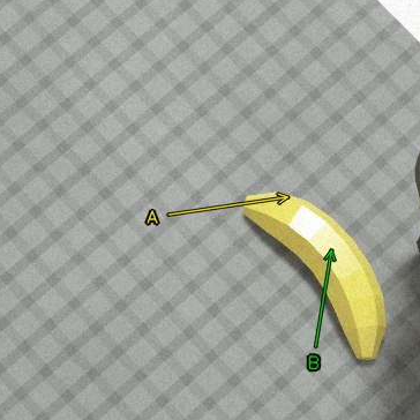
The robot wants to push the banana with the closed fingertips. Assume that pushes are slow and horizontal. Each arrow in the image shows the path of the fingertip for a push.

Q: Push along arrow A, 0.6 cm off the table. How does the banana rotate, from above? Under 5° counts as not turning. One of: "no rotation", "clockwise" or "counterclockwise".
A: clockwise

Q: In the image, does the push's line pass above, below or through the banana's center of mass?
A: Above it

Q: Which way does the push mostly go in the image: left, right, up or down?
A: right

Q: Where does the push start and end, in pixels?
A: From (168, 214) to (287, 197)
